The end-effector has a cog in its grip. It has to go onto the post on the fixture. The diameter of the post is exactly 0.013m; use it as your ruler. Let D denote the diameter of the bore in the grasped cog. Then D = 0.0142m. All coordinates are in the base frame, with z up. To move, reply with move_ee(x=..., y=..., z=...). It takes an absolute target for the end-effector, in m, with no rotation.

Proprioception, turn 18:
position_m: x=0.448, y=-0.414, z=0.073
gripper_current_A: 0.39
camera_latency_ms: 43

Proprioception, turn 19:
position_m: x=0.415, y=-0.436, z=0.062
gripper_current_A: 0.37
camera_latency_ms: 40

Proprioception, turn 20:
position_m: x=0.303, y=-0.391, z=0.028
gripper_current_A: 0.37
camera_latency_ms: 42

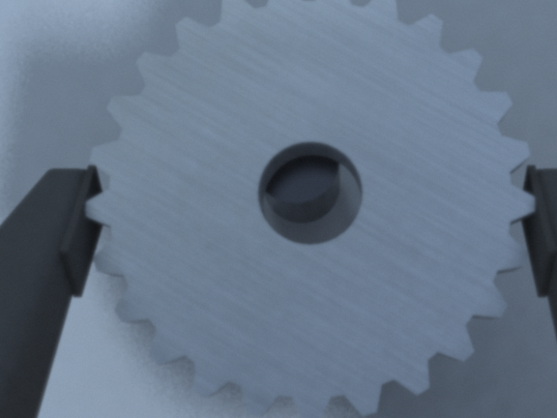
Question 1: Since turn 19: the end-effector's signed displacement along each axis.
x=-0.112, y=0.045, z=-0.034
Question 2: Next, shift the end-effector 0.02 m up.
move_ee(x=0.303, y=-0.391, z=0.048)
